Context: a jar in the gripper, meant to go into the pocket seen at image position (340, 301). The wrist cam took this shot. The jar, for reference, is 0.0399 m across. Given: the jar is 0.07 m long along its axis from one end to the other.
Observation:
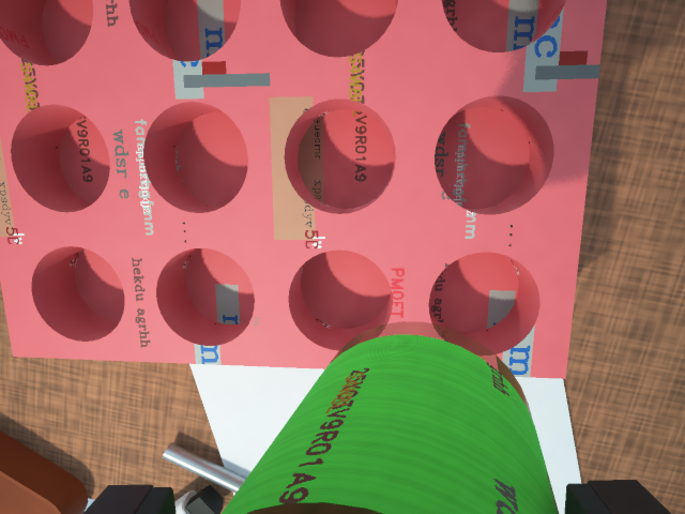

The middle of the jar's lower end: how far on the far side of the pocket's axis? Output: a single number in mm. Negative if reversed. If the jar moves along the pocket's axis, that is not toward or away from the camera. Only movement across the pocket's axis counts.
-5

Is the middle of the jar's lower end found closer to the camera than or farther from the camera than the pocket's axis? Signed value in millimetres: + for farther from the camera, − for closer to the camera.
-5

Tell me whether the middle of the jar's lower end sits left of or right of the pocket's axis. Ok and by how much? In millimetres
right, 23 mm

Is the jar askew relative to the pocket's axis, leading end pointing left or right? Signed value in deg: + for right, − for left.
11

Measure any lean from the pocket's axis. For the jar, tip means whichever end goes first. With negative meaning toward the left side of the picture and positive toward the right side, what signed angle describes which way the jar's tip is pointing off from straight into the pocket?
+11°

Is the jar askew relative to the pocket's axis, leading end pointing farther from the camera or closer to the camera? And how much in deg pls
closer, 1°

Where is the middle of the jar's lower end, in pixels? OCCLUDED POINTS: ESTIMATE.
(419, 416)

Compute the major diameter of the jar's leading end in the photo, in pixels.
193 px

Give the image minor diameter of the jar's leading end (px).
164 px

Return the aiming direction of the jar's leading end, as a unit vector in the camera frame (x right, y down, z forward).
[0.28, -0.19, 0.94]

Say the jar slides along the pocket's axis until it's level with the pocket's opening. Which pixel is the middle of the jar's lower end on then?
(400, 296)

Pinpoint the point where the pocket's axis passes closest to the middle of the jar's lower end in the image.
(299, 423)

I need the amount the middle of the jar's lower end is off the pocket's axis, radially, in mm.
24 mm
